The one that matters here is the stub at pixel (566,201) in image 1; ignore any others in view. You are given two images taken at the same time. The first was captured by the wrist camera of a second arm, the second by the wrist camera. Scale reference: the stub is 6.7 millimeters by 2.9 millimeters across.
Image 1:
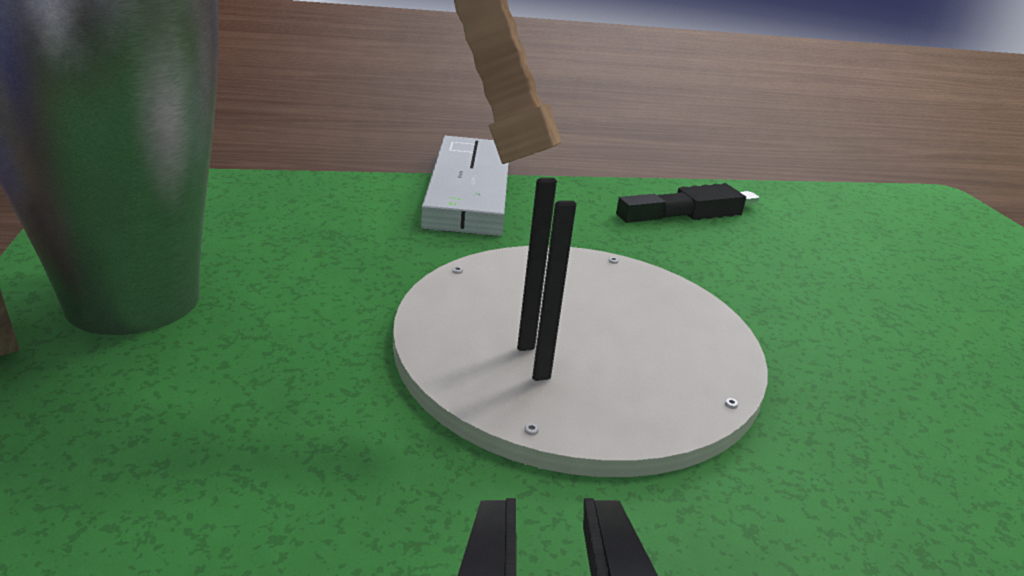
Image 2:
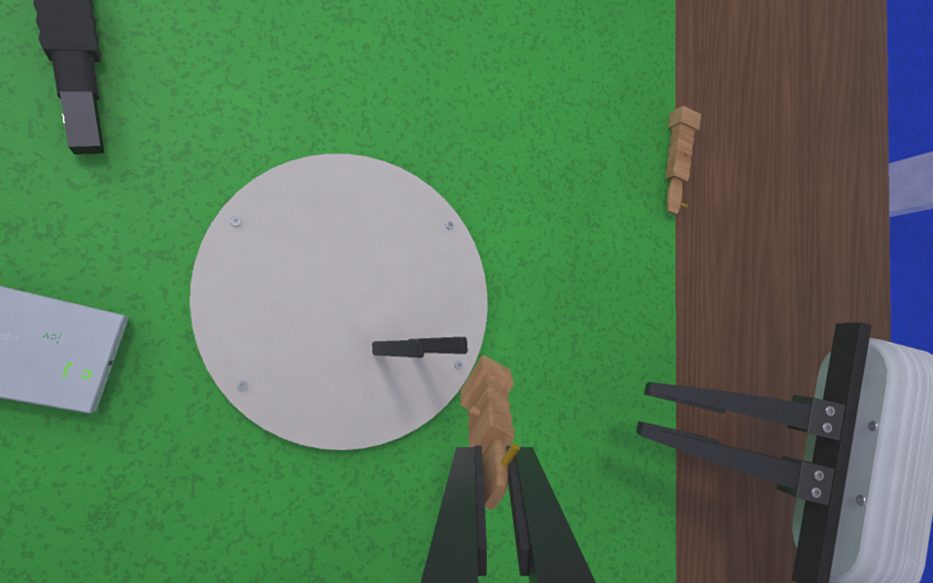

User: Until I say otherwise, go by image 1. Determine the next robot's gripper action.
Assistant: Tilt the grasped piece's rear end 25.8 degrees to the right and 16.9 degrees nearer to the camera, pivoting on its leading end. Twist it 30.2 degrees anticlockwise, as seen from its rear end. Move the grasped piece 0.011 m to the right and 0.005 m further from the camera. Then push it straight on.
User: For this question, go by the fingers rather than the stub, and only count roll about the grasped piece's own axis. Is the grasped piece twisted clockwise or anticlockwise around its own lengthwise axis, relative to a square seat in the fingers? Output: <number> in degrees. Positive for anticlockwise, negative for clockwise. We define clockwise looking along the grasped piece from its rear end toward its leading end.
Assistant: -30.2
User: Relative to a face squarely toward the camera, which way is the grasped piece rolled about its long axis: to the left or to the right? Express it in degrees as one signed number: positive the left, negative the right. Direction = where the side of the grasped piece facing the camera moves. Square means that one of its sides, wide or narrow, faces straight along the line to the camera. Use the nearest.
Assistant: 15.1
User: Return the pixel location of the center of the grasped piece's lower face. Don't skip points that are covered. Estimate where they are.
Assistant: (532, 153)
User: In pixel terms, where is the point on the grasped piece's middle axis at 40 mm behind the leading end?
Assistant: (483, 11)
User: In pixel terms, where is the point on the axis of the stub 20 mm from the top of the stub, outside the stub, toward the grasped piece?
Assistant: (575, 136)
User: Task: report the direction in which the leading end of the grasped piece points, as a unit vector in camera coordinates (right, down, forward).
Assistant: [0.33, 0.92, 0.19]
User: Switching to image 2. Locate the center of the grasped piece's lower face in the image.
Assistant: (485, 380)
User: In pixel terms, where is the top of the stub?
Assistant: (464, 345)
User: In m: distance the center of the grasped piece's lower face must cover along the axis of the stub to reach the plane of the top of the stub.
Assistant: 0.015 m
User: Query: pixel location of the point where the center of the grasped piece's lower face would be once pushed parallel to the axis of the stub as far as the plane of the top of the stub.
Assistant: (468, 378)
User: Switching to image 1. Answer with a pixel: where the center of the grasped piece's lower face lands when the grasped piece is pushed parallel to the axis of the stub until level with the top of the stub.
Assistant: (526, 203)
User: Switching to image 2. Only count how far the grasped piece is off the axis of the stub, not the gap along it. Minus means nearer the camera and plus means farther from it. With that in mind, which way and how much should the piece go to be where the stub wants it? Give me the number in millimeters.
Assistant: -2 mm
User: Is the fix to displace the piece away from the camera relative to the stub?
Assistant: No
